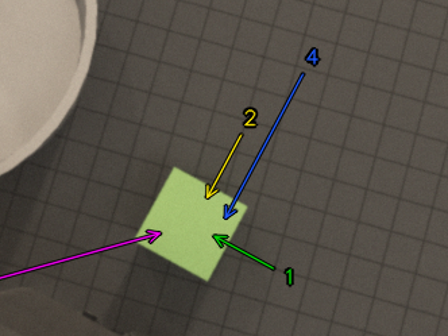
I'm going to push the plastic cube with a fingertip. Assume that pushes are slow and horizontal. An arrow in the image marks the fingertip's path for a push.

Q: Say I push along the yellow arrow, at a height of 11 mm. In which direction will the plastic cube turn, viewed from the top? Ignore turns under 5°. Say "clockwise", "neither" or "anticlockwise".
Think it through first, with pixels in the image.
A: The push goes from [241, 134] to [207, 197].
In the image, it goes mostly down.
The center of mass is at [192, 224].
The push's line passes through the center of mass.
Pushing down, through the center of mass, slides it with almost no turn.
Answer: neither
